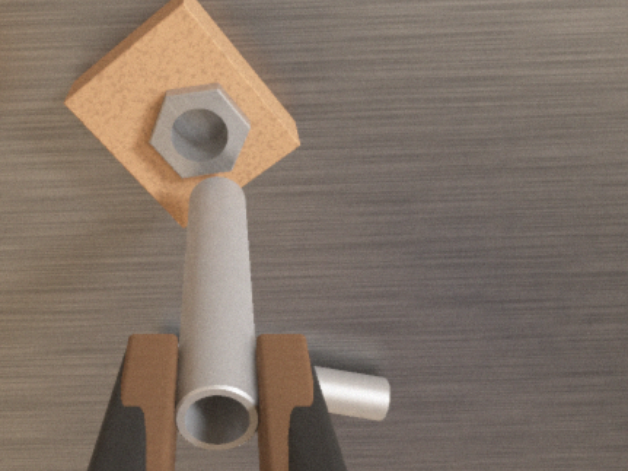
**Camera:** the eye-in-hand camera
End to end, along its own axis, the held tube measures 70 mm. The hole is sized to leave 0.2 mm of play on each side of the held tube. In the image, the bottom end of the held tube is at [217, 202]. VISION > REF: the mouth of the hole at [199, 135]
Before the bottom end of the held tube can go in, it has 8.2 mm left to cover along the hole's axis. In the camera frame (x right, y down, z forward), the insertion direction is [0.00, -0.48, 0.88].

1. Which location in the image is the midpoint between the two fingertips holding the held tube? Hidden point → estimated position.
[217, 364]

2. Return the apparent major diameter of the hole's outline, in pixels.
58

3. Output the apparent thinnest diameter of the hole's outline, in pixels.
53

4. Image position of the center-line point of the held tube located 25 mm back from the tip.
[217, 259]

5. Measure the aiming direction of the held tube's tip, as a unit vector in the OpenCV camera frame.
[0.00, -0.48, 0.88]

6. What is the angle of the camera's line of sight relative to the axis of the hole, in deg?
23

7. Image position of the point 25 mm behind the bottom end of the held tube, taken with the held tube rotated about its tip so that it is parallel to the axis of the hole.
[217, 259]

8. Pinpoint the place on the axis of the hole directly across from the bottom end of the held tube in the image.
[198, 149]

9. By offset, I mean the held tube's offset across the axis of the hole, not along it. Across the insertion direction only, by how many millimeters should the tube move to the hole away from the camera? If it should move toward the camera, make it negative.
-13.0 mm
